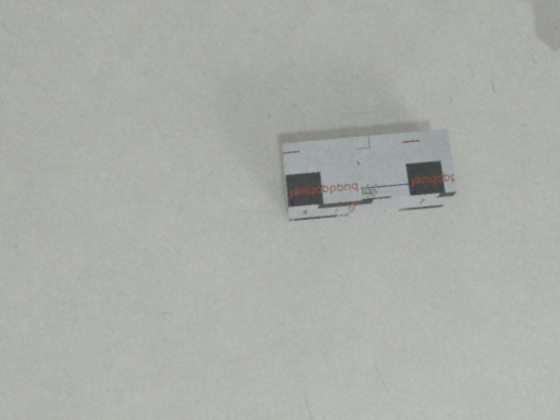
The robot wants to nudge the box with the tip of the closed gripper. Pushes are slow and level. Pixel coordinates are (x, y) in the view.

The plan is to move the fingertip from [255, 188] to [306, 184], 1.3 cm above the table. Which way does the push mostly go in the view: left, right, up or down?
right

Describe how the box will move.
It slides along with almost no turn.
